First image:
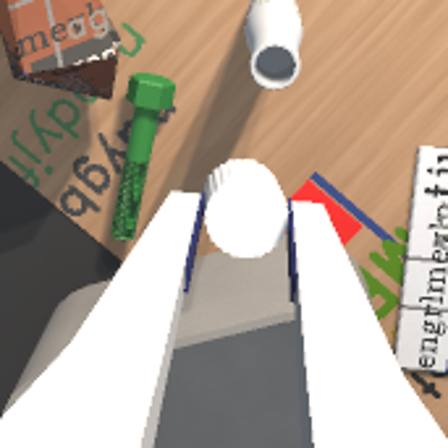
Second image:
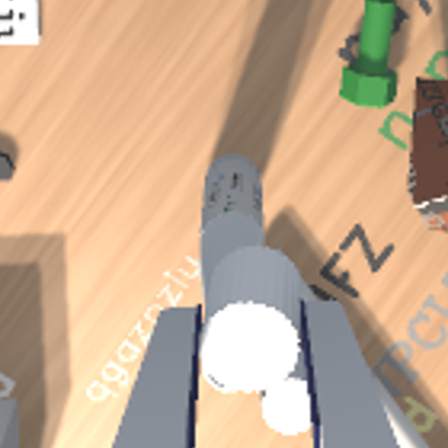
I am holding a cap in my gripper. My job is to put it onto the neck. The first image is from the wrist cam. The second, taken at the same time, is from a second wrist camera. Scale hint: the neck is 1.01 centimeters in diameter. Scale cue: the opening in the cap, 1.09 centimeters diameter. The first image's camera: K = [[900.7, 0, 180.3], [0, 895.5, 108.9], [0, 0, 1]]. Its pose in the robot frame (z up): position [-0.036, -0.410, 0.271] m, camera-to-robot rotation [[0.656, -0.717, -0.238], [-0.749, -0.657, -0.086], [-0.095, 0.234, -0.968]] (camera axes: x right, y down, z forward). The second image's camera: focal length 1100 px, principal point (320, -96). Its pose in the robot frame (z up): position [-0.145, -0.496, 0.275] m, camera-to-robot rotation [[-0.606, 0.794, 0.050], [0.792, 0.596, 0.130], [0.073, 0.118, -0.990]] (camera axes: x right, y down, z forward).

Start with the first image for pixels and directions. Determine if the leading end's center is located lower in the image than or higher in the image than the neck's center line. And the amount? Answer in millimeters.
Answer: 22 mm lower
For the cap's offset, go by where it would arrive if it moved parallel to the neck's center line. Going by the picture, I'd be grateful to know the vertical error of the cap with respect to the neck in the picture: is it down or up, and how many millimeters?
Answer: Down, 22 mm
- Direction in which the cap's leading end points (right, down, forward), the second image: [0.01, -0.22, 0.98]
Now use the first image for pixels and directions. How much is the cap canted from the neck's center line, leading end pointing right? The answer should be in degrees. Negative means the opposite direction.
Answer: -5
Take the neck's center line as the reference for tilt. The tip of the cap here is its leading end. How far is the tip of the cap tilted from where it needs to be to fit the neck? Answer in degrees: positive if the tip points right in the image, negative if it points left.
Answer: -5°
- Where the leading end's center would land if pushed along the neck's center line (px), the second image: (254, 242)
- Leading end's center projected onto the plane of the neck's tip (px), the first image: (243, 169)
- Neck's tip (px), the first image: (275, 66)
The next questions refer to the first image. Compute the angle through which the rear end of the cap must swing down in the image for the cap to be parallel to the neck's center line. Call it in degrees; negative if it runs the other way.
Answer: 5
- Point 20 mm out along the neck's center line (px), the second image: (229, 432)
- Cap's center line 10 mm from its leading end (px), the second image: (252, 324)
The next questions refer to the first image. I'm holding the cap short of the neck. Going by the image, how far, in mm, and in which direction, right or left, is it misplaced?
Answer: 6 mm, left
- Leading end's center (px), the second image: (256, 287)
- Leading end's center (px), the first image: (241, 196)
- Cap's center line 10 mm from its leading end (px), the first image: (244, 209)
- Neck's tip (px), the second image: (230, 365)
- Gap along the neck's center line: 17 mm
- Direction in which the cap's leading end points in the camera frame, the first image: [0.00, -0.14, 0.99]
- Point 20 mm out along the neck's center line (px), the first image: (275, 86)
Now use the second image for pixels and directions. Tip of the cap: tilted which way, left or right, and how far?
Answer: 5° to the right
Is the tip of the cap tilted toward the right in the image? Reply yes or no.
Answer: yes
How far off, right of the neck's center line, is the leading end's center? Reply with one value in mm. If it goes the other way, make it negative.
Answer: 4
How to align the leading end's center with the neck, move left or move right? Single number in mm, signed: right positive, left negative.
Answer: -4
